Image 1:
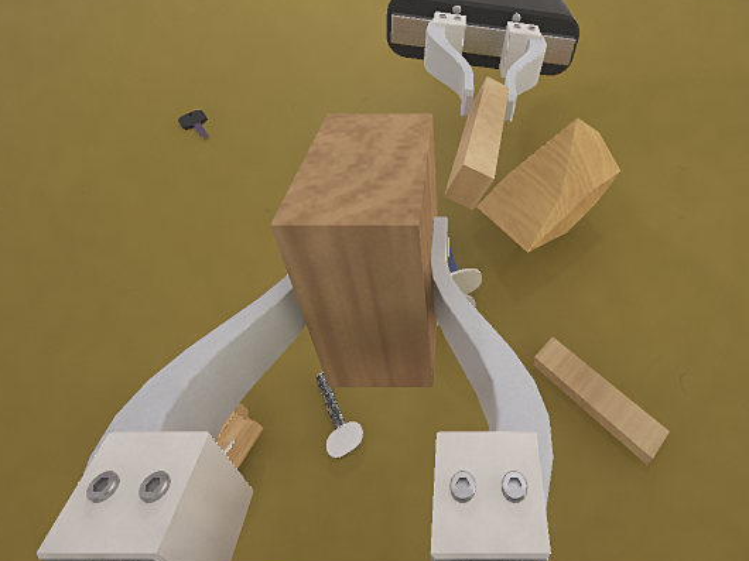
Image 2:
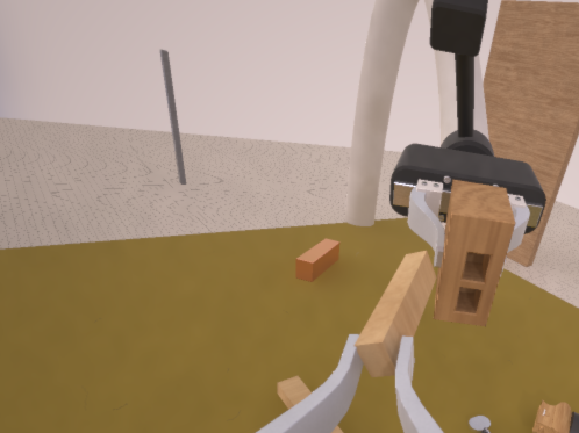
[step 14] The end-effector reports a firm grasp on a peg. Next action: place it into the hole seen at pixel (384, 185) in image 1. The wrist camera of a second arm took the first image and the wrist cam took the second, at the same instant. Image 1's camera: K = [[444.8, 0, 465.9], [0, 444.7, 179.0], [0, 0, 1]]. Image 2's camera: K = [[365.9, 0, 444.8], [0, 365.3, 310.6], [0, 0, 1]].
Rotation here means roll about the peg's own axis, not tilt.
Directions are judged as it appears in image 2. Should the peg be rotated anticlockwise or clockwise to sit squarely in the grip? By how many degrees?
18 deg clockwise

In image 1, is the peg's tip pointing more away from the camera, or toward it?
Toward
